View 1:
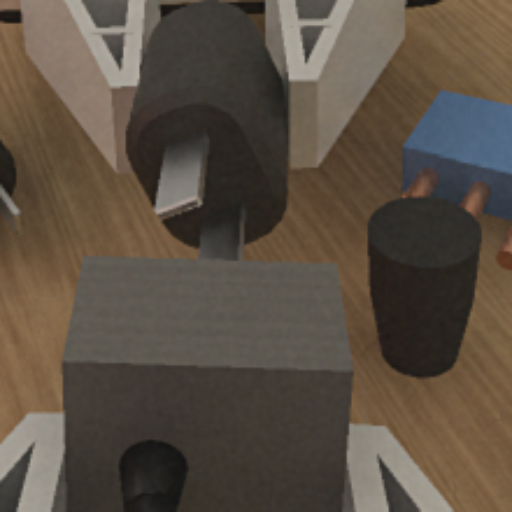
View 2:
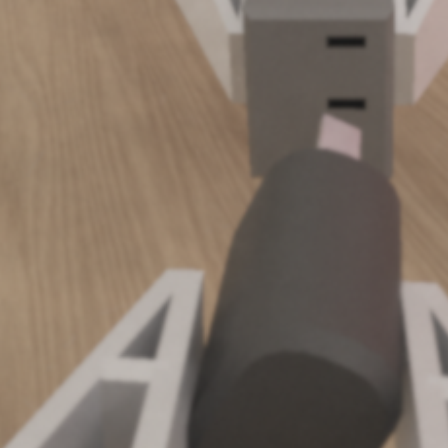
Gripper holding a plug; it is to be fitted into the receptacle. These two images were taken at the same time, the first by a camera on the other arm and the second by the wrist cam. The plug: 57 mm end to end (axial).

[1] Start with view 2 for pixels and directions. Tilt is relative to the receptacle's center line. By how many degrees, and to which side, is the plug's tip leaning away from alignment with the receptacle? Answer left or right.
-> 2 degrees, right
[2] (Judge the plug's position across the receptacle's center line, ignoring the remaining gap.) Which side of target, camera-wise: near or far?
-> Far.
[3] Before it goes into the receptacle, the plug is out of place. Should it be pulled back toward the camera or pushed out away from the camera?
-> Pulled back
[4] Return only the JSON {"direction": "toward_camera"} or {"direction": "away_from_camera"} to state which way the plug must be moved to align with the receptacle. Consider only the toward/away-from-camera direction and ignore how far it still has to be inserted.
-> {"direction": "toward_camera"}
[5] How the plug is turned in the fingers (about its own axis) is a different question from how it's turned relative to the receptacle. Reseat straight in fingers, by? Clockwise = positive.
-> -23°
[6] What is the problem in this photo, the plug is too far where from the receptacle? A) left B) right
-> A
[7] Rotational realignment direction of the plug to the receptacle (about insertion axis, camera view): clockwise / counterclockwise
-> counterclockwise
